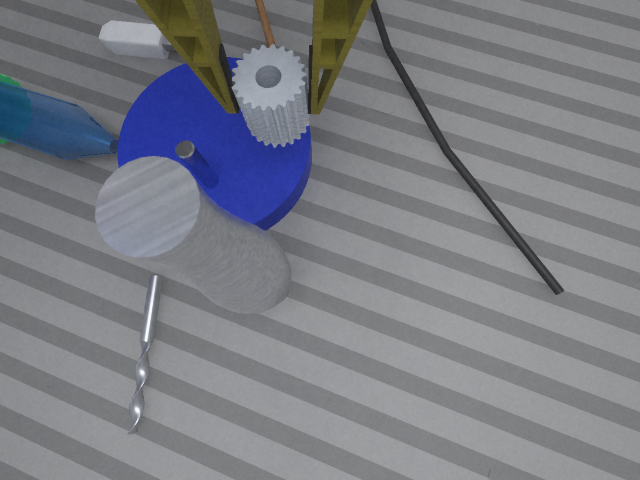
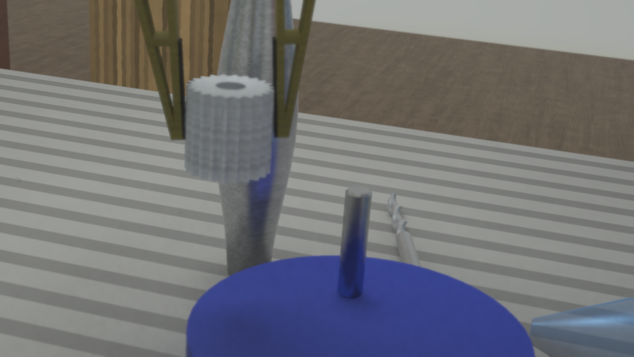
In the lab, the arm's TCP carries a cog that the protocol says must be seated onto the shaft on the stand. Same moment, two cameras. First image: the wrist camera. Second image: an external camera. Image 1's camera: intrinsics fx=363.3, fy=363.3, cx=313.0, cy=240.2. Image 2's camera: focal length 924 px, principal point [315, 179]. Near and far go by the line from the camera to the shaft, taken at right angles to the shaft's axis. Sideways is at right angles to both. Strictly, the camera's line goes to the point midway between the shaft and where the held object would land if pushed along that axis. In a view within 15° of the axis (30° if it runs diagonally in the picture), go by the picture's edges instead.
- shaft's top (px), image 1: [184, 148]
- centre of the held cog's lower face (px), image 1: [278, 118]
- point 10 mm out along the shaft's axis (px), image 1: [173, 135]
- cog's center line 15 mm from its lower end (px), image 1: [272, 93]
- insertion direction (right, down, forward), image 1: [0.04, 0.23, 0.97]
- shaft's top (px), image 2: [359, 190]
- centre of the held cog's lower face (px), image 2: [227, 168]
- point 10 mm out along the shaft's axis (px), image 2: [361, 158]
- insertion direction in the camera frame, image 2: [-0.07, 0.93, 0.35]
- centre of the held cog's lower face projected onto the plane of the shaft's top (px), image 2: [226, 195]
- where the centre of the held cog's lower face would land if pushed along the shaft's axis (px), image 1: [281, 129]
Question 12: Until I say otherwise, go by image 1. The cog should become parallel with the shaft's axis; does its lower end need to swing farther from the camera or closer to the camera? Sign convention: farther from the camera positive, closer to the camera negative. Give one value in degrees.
0
